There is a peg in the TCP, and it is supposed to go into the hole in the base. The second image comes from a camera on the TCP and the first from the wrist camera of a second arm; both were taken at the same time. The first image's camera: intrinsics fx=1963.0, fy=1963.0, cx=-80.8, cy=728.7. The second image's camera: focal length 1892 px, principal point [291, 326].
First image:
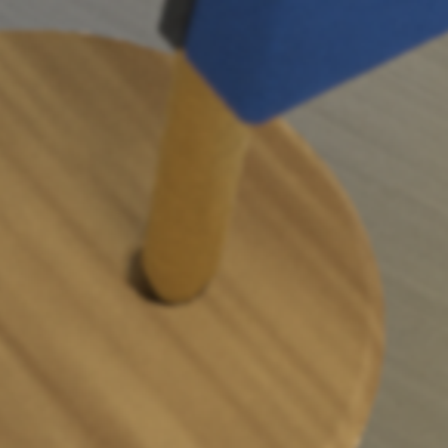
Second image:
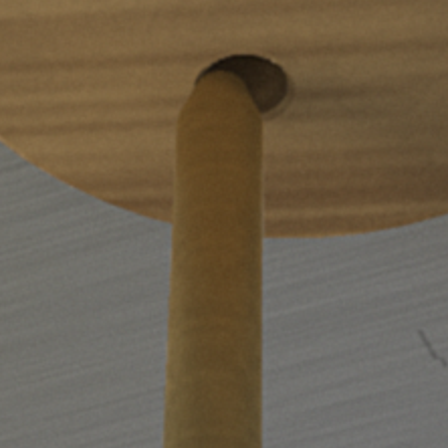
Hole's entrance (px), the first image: [166, 268]
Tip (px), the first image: [175, 284]
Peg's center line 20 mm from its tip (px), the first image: [203, 141]
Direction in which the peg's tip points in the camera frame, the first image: [0.01, 0.36, 0.93]
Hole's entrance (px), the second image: [244, 90]
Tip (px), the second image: [220, 89]
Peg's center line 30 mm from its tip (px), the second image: [213, 387]
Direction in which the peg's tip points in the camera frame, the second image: [-0.01, -0.77, 0.63]
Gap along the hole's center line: 0.2 mm
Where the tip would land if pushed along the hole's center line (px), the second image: [220, 87]
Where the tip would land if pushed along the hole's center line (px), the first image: [175, 285]
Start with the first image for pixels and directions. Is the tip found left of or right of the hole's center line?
Right
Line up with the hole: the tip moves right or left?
Left
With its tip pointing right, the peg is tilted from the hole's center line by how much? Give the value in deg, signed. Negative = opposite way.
1.1
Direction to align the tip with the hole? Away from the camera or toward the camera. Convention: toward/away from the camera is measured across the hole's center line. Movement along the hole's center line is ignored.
Away
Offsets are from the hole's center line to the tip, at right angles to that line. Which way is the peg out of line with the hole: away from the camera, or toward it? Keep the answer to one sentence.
It is out of line toward the camera.
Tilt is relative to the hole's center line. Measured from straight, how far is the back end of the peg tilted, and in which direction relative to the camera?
1.9°, toward the camera
